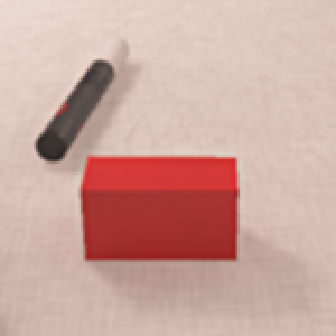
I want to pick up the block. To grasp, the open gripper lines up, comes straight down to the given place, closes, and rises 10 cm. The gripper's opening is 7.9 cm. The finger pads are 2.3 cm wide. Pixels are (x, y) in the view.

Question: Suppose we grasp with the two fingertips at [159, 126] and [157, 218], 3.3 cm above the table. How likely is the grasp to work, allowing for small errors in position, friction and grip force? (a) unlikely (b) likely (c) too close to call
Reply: c
